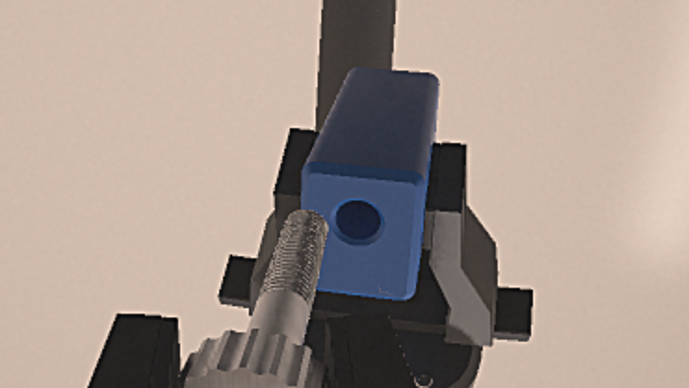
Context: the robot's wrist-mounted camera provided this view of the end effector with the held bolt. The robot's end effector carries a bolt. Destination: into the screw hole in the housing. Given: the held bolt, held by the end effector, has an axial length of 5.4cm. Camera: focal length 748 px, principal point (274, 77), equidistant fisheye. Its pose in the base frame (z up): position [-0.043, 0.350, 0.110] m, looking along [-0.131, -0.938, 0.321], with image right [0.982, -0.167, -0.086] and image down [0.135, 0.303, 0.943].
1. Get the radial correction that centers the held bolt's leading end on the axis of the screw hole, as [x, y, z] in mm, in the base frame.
[7.4, 0.2, 7.8]

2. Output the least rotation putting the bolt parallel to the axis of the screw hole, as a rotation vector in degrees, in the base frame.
[6, 0, 5]

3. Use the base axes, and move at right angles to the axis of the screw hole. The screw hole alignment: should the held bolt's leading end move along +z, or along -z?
+z

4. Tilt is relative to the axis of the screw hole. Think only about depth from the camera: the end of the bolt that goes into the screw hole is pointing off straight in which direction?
Away from the camera

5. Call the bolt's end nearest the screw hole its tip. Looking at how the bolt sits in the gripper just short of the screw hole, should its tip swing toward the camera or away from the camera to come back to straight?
Its tip should swing 7° toward the camera.

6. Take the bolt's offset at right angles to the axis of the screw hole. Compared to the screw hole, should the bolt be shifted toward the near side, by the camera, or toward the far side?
Toward the far side, 6.4 mm.

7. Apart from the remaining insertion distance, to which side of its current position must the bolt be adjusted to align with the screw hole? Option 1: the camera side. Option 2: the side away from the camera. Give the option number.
2

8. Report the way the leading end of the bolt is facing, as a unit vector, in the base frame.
[0.00, -1.00, 0.05]
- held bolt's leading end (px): (306, 228)
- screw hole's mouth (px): (357, 222)
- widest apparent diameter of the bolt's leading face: 44 px
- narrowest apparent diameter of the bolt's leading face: 38 px
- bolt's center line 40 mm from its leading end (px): (267, 363)
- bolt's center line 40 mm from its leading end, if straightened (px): (241, 381)
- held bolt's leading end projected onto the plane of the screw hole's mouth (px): (325, 182)
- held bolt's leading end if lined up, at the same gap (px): (342, 272)
